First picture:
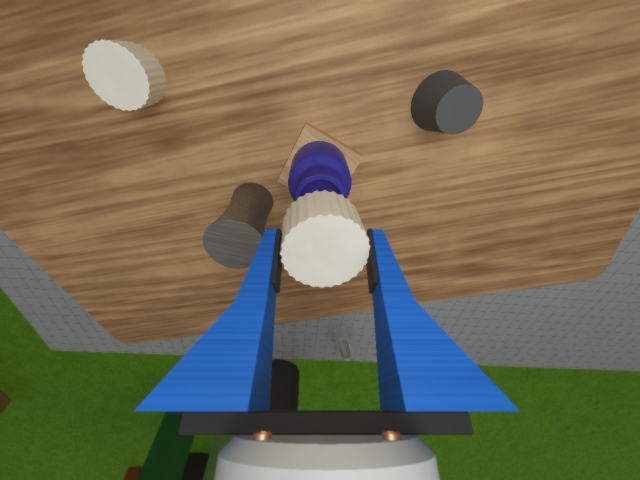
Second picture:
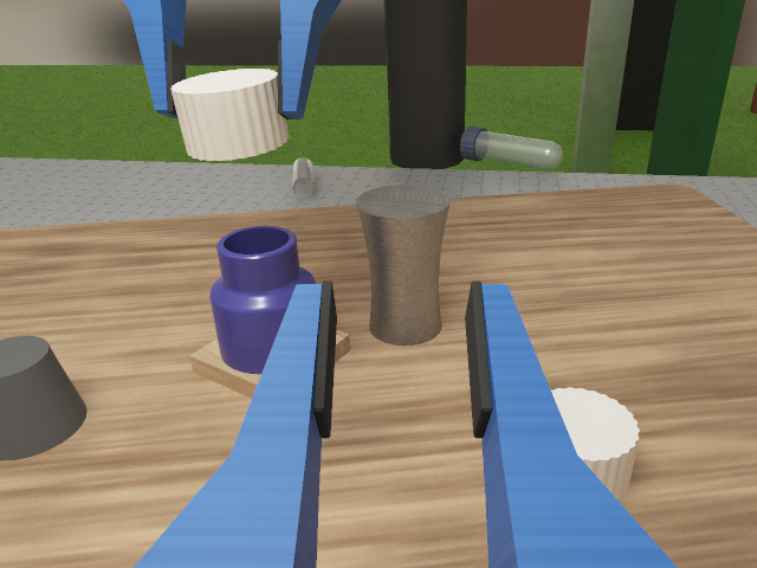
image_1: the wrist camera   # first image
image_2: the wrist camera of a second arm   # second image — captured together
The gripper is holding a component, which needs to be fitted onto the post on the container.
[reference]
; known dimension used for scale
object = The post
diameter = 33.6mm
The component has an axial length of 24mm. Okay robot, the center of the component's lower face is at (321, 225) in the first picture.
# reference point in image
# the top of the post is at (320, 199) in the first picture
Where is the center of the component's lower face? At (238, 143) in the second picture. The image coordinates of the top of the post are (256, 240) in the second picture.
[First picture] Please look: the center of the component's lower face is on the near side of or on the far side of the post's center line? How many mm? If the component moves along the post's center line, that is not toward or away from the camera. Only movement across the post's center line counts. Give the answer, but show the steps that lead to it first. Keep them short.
The first picture: leading end at (321, 225), post at (320, 199)
The second picture: leading end at (238, 143), post at (256, 240)
Let g be the gap along the axis, d the offset away from the first picture's camera, and s the offset to the right in the first picture
s ≈ -0.2 mm
In the first picture it looks 13.4 mm out along the axis: 0.46 g + 0.89 d = 13.4
In the second picture it looks 37.2 mm out along the axis: 0.92 g + 0.38 d + 0.1 s = 37.2
Solving: g = 43.5 mm, d = -7.4 mm
=> near side, 7.4 mm
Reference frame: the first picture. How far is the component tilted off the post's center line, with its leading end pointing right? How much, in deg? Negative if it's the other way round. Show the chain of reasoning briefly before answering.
Leading end at (321, 225)
20 mm back along its center line: (325, 249)
If it were straight, that would be at (322, 250)
The difference has a component of 2.7 px right
At about 2.27 px/mm, that's 2.7 / 2.27 = 1.2 mm
Its back end leans asin(1.2 / 20) = 3° that way, so its leading end points left
=> -3
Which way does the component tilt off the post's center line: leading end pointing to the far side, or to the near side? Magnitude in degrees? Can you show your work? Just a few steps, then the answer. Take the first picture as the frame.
Leading end at (321, 225)
20 mm back along its center line: (325, 249)
If it were straight, that would be at (322, 250)
The difference has a component of 1.1 px to the near side
At about 1.79 px/mm, that's 1.1 / 1.79 = 0.6 mm
Its back end leans asin(0.6 / 20) = 2° that way, so its leading end points to the far side
=> far side, 2°
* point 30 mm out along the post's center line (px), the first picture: (321, 223)
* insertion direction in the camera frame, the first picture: [-0.02, -0.56, 0.83]
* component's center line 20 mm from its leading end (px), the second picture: (227, 90)
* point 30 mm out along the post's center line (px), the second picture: (247, 172)
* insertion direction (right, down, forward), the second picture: [0.02, 0.88, 0.48]
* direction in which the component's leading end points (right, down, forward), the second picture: [0.09, 0.86, 0.50]
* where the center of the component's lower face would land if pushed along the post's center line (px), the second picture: (253, 247)
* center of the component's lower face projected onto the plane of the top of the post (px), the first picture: (319, 189)
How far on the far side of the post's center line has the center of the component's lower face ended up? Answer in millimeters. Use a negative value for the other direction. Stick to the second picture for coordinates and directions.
-7.0
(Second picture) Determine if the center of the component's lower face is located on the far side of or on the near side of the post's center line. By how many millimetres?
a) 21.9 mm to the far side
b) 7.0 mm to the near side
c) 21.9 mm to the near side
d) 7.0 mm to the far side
b
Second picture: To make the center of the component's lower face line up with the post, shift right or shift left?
right
